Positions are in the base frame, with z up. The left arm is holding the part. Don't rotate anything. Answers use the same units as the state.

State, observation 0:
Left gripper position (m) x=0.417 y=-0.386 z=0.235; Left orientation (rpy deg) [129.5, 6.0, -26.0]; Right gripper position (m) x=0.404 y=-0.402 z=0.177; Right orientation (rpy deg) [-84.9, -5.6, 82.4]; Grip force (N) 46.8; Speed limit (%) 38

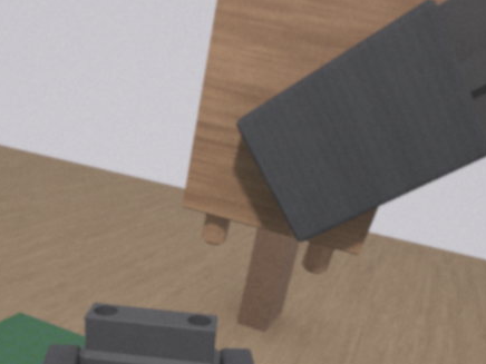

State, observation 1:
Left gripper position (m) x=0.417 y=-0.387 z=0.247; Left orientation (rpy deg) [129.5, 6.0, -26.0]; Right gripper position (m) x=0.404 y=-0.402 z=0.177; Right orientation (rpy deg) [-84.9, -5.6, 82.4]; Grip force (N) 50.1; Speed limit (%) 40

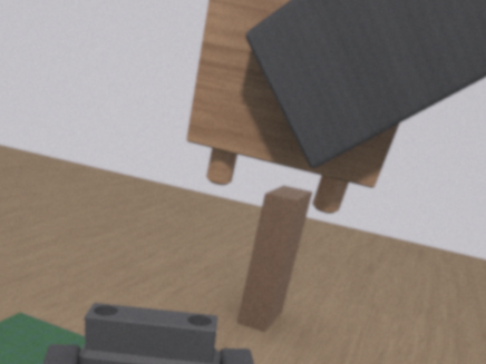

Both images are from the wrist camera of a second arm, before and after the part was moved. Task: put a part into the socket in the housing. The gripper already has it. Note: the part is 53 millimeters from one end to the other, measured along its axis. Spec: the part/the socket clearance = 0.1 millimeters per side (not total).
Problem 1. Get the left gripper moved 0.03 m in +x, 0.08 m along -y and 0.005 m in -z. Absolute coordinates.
x=0.447 y=-0.467 z=0.242
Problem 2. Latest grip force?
50.1 N
